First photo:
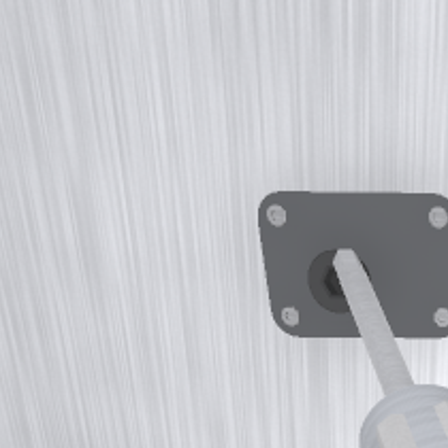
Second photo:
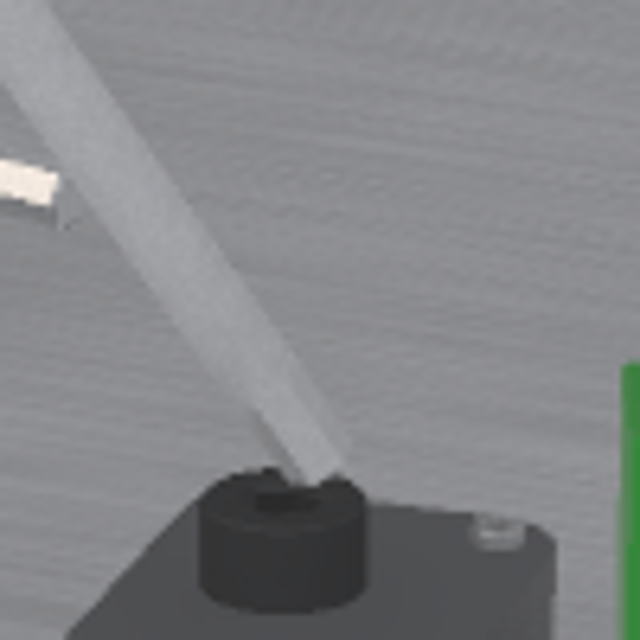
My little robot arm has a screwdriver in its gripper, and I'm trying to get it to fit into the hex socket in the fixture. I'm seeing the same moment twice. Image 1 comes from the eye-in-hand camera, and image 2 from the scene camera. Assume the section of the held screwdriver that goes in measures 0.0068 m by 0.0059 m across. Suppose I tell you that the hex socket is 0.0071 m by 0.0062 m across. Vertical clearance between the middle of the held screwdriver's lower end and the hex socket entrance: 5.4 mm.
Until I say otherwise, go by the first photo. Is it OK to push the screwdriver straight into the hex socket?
No. Tilt the screwdriver's tail end 20° left and 25° toward the top of the picture, pivoting on its tip. Move the screwdriver 4 mm left and 5 mm toward the bottom of the picture. Then push it straight in.
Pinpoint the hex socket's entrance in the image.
(336, 282)
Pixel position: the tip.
(345, 260)
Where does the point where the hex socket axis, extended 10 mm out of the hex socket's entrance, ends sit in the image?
(327, 283)
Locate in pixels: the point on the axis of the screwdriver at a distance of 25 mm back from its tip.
(367, 312)
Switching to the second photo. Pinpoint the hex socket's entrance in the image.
(283, 497)
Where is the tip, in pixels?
(323, 463)
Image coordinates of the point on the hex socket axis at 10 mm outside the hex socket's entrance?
(283, 392)
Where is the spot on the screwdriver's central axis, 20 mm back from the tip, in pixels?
(206, 299)
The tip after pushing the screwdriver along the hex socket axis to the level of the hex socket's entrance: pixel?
(323, 521)
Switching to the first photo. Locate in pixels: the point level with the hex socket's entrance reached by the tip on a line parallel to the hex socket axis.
(350, 260)
